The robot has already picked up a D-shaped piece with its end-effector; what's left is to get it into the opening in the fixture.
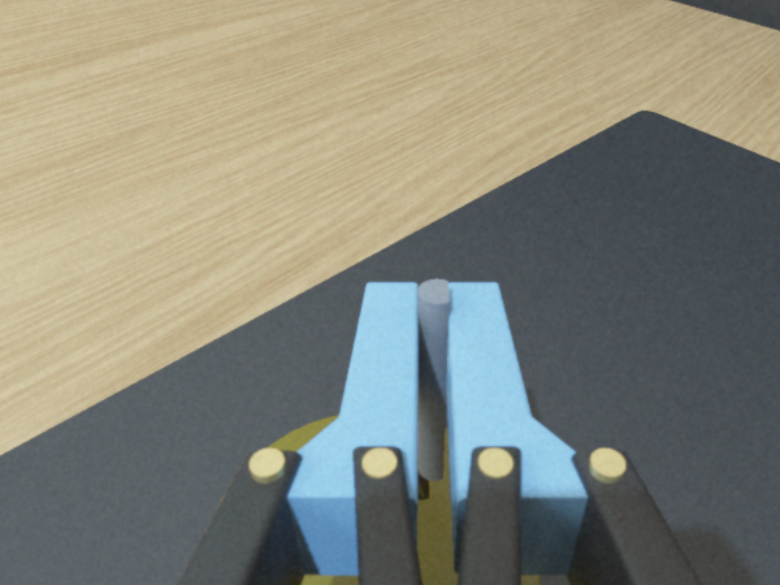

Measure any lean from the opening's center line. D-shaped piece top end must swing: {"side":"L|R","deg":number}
{"side":"R","deg":4}
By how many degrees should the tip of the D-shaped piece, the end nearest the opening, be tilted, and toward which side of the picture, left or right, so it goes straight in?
4° to the left
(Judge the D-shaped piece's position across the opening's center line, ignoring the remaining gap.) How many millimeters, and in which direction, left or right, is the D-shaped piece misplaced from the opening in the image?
2.5 mm, right
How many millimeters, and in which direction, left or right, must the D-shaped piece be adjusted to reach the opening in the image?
2.5 mm, left
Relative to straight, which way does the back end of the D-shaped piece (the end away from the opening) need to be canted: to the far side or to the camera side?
Camera side
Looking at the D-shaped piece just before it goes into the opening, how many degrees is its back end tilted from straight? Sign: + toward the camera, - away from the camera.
-2°
